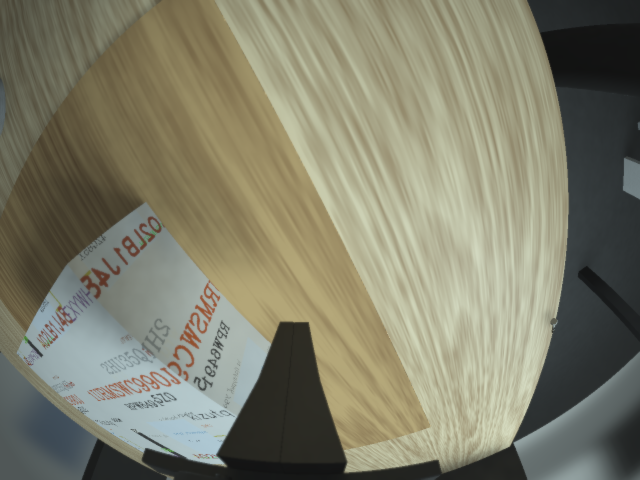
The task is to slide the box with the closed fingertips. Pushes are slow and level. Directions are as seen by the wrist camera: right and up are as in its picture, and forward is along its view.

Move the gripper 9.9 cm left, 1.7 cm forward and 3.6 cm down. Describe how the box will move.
It slides, and turns counterclockwise by about 5° (seen from above).

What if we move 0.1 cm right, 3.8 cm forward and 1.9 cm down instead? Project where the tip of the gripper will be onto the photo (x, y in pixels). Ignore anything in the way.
[302, 339]

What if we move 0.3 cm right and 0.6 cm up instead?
[301, 321]

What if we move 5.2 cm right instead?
[402, 330]

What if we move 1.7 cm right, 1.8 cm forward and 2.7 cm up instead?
[329, 272]
